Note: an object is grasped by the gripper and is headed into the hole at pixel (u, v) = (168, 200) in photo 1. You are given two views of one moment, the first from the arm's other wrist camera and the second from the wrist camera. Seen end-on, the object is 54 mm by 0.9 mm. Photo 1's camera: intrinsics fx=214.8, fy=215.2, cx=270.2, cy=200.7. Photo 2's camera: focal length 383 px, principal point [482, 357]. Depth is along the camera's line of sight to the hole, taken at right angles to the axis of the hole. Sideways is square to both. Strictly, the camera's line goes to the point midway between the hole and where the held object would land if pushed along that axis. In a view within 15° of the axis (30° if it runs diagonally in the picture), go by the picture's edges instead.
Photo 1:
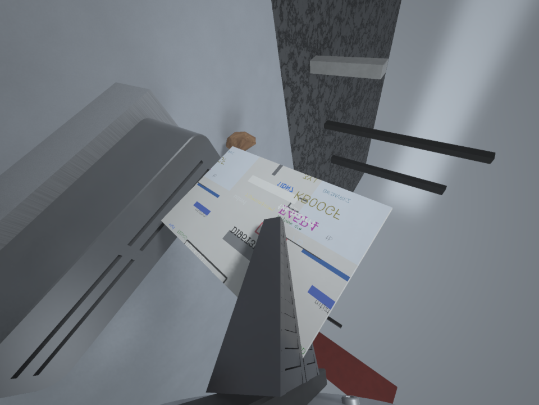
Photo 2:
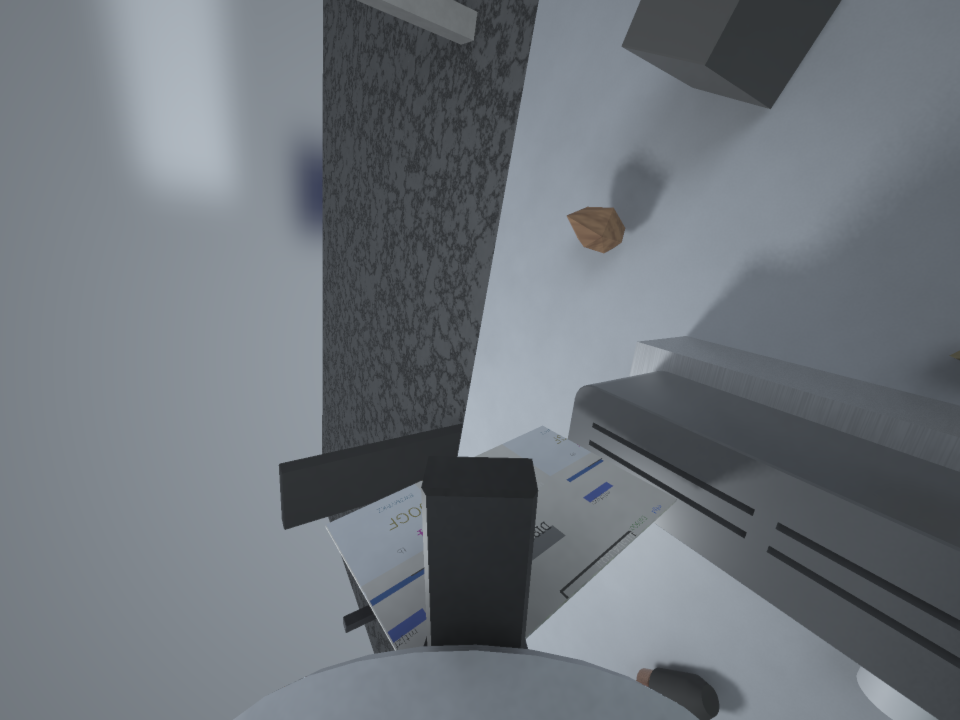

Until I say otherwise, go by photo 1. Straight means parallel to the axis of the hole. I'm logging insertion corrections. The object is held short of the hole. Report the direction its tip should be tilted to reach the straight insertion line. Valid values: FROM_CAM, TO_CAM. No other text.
TO_CAM

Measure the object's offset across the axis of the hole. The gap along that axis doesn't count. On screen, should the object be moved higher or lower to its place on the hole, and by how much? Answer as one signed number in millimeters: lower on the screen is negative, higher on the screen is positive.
-16 mm

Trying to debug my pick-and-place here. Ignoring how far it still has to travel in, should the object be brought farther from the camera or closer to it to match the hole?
Closer

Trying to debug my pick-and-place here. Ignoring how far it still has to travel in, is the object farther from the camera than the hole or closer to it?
Farther

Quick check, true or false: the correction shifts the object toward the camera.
True

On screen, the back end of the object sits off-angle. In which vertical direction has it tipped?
Down
